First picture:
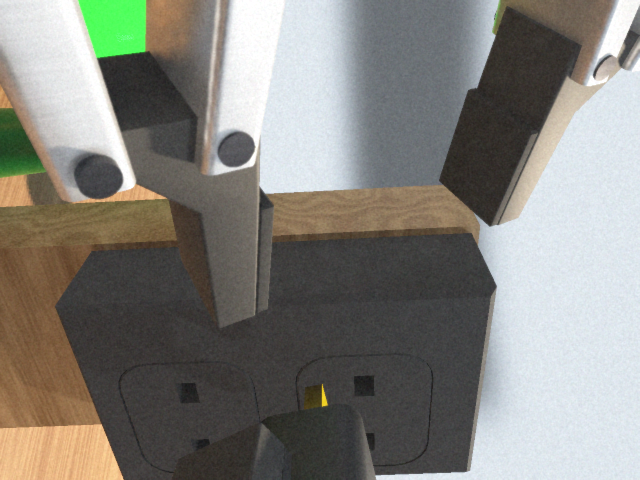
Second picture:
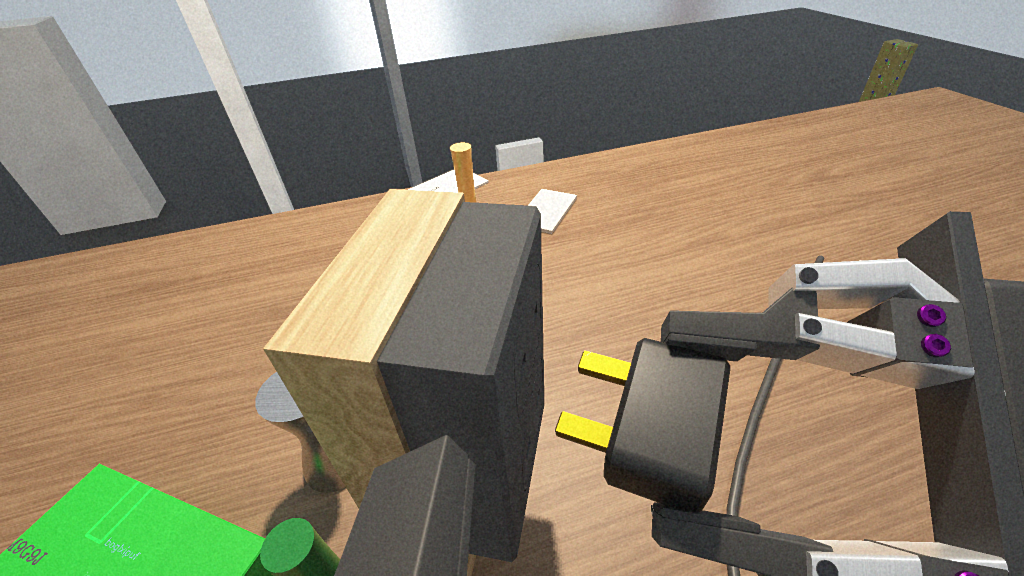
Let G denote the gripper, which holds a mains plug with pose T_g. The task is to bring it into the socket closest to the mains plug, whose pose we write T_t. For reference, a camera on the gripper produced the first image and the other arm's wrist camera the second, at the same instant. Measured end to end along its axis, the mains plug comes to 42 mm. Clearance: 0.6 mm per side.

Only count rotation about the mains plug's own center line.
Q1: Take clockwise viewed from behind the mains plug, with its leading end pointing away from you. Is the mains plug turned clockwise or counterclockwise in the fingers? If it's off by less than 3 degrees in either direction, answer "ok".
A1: Clockwise

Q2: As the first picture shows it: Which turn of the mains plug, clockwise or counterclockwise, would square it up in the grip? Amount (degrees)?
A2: Counterclockwise, 21 degrees

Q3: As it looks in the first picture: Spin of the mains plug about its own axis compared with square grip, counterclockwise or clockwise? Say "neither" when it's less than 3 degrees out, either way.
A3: Clockwise
